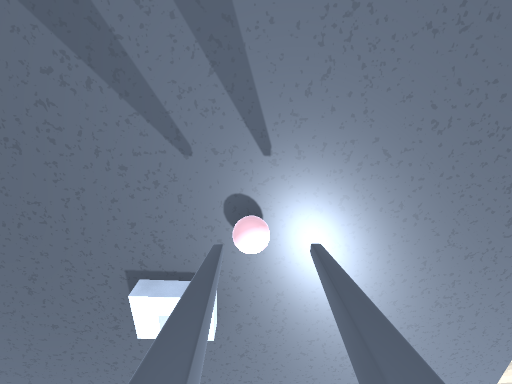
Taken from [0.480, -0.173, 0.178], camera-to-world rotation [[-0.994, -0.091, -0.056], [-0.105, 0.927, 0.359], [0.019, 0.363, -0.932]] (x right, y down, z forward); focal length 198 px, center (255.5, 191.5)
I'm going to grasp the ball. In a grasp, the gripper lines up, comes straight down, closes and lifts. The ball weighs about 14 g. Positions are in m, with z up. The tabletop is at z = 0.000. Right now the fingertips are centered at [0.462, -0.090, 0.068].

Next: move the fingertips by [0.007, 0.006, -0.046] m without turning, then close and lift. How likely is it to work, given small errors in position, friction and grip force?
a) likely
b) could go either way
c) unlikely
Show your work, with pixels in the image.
Open fingertips: [222, 221] and [287, 220]
Their height above the table: 0.021 m
Way in: clear.
The fingers overlap it by 0.009 m from their tips.
They meet a corner or a slope.
That's too steep for friction to hold.
Answer: c
